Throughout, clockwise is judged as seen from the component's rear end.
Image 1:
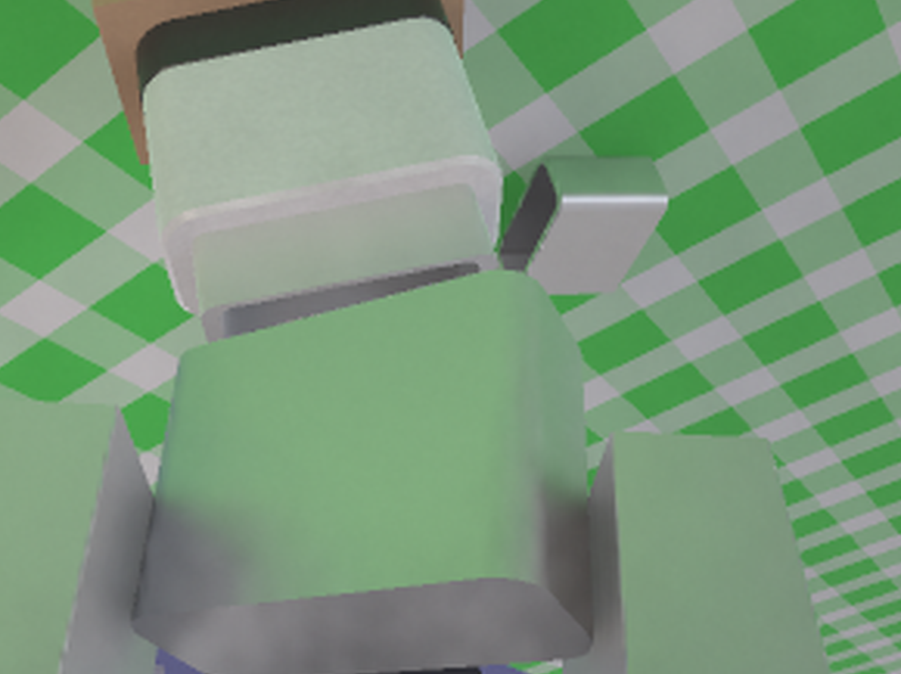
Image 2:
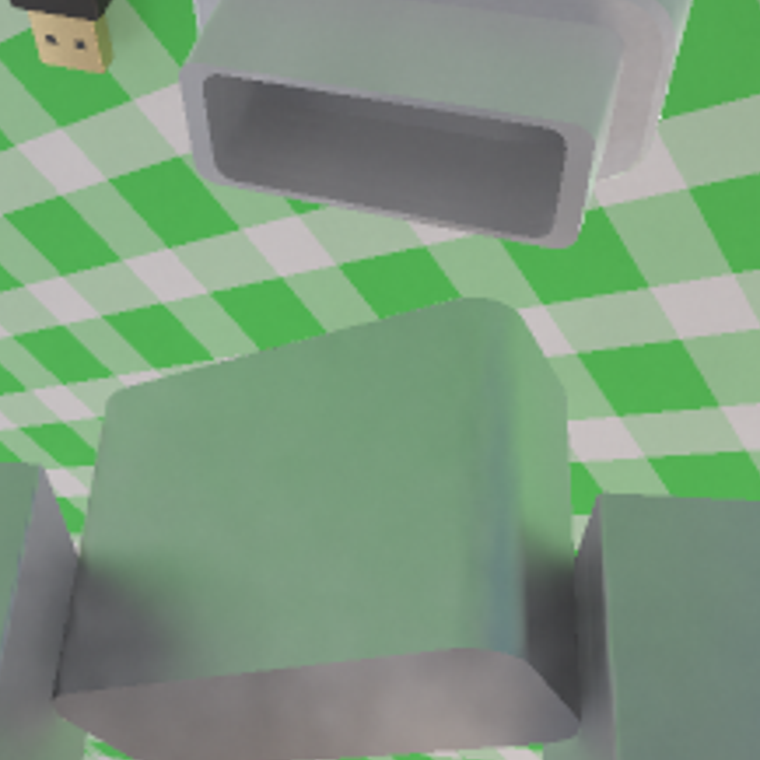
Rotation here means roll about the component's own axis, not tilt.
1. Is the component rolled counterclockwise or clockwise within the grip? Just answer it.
Counterclockwise
